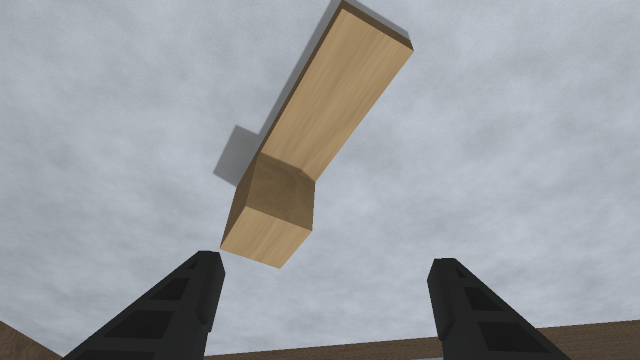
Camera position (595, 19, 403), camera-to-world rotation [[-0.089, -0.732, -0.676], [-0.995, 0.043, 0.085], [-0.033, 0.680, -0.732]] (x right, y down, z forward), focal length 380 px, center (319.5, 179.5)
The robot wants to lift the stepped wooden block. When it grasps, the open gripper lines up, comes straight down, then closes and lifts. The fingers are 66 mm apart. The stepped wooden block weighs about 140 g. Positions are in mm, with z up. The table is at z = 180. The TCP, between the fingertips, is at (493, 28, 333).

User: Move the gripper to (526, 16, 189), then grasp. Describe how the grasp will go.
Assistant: It slips out as the fingers close.

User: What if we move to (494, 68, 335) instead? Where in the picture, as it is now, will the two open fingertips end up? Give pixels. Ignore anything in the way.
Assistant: (100, 270) and (304, 276)

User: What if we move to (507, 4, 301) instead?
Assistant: (299, 161) and (490, 166)

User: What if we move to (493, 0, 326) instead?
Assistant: (311, 242) and (515, 248)

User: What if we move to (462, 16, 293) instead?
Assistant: (286, 227) and (434, 232)

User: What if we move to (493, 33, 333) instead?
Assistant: (208, 262) and (415, 269)

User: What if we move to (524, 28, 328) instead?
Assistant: (196, 183) and (439, 189)
